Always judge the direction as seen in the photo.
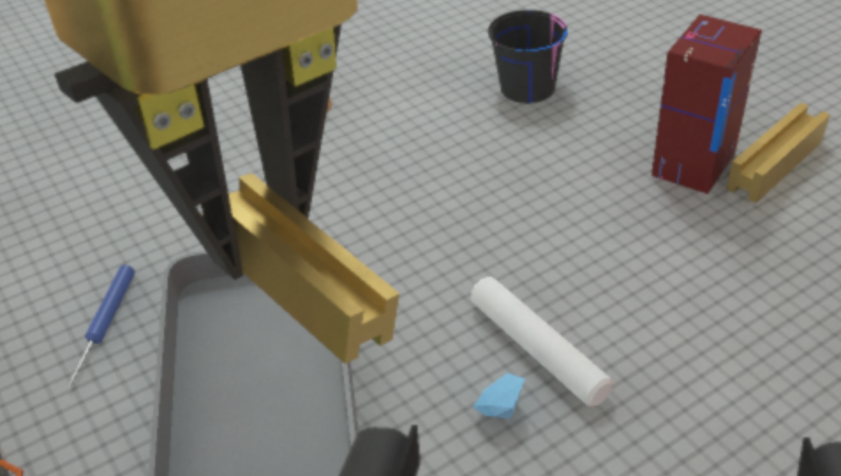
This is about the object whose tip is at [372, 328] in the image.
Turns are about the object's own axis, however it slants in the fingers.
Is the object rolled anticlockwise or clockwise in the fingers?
Clockwise
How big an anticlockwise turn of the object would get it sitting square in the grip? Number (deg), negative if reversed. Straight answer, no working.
9
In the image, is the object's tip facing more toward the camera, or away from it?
Toward
